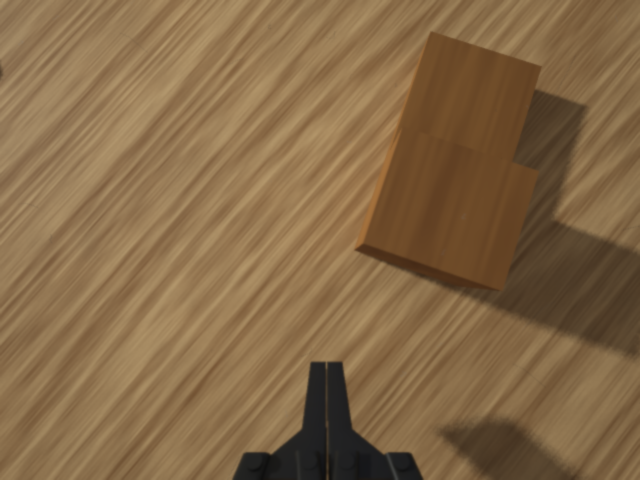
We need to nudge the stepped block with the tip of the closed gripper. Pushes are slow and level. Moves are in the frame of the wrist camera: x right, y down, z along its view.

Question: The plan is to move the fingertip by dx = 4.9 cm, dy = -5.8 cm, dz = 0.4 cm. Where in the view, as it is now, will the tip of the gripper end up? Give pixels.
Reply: (453, 223)

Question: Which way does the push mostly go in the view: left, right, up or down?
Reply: up

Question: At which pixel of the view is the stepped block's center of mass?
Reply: (443, 180)

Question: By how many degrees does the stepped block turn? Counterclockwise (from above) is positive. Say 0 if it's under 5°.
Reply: 9

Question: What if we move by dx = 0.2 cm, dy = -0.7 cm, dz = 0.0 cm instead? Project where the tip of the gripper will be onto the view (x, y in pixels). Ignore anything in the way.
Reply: (333, 360)

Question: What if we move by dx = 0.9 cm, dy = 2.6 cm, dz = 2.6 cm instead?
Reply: (345, 416)
